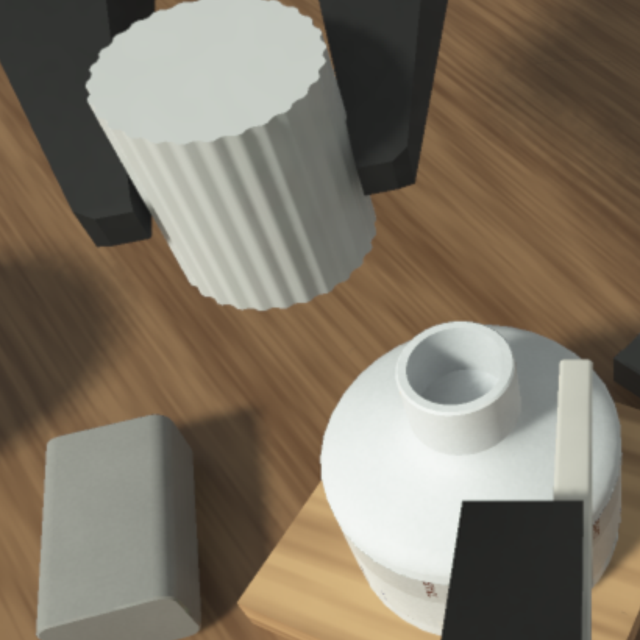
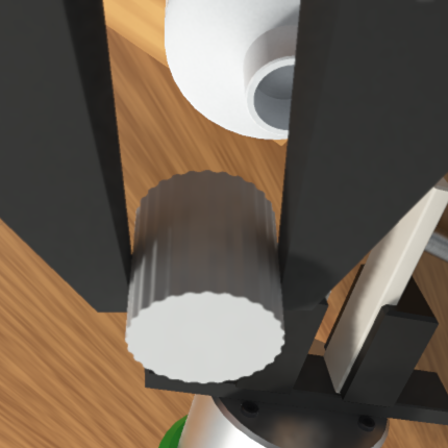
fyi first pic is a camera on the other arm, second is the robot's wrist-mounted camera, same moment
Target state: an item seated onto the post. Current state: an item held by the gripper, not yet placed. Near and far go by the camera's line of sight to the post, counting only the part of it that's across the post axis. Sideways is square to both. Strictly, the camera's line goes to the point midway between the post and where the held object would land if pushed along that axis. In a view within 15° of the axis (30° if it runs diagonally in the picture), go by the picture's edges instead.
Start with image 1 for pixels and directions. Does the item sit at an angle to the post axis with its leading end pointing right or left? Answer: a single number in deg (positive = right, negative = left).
1
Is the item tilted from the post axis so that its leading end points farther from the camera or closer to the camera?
Farther
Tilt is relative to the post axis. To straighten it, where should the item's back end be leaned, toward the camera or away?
It should be leaned away from the camera.
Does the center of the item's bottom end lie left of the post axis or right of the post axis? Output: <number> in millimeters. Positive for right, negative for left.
-18.8
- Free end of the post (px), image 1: [455, 365]
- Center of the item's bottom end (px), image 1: [279, 235]
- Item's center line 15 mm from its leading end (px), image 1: [242, 146]
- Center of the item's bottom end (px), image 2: [205, 222]
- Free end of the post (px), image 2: [291, 98]
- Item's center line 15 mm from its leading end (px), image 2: [205, 286]
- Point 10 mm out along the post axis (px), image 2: [295, 127]
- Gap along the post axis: 36.3 mm
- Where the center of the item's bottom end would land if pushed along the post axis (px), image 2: [204, 104]
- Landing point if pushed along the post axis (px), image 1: [343, 398]
